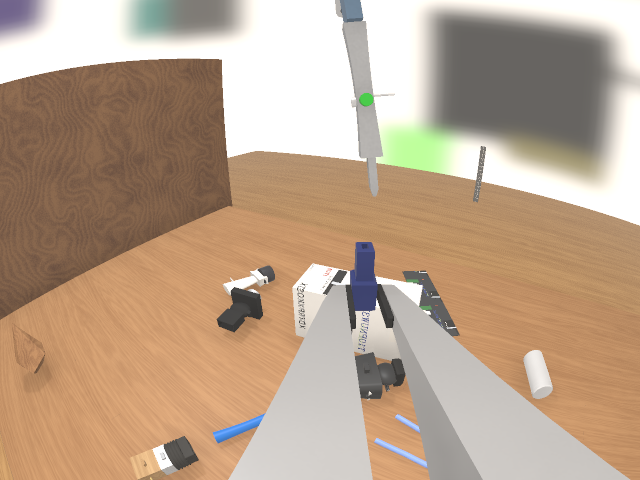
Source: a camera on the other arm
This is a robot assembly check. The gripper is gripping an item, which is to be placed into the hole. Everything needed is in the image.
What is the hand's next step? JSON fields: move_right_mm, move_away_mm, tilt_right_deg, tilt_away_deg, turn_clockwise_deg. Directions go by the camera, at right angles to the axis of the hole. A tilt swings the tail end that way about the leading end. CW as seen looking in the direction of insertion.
{"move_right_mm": -2.1, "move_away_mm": 18.1, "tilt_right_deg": 7, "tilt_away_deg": 1, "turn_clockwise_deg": 0}
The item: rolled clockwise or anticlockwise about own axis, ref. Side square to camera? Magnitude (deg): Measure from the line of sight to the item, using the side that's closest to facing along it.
Unclear from this view: probably between 5° clockwise and 28° anticlockwise. I'd look again from closer, or from another side.
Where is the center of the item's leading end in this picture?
(374, 195)
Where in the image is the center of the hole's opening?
(365, 246)
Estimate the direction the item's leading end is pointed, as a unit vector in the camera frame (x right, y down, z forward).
[0.13, 0.91, 0.39]
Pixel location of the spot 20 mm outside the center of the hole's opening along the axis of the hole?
(367, 190)
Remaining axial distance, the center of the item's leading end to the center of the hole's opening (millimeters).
22.9 mm
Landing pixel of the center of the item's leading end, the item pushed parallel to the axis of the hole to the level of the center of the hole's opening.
(370, 271)
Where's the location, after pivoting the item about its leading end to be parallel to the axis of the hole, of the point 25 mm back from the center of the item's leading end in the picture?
(376, 100)
